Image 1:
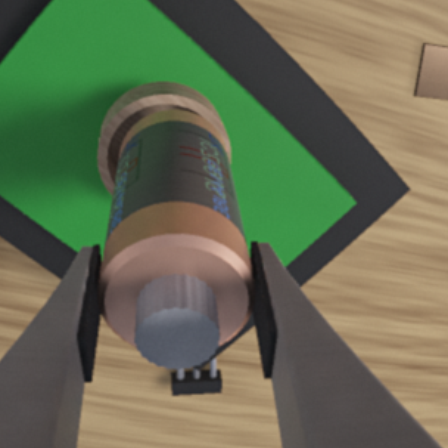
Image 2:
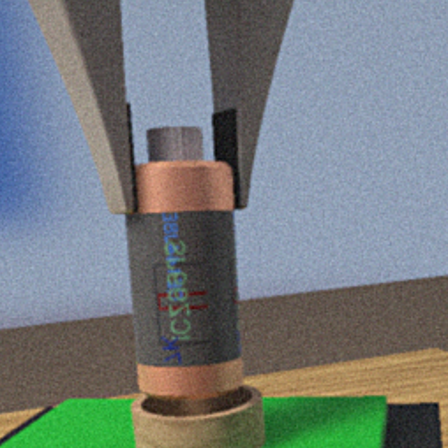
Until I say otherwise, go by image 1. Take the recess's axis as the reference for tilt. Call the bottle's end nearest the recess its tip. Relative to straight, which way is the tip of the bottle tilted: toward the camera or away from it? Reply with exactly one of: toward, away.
toward

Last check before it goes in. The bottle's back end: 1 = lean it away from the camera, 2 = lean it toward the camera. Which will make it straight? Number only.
2

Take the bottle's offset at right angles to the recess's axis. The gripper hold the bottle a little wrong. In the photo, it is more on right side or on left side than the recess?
Right side

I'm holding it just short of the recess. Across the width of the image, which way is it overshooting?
To the right.

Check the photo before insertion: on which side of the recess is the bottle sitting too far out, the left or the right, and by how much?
The right, 3.3 mm

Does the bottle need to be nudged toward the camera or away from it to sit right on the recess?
Away from it

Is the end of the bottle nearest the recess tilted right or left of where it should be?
right
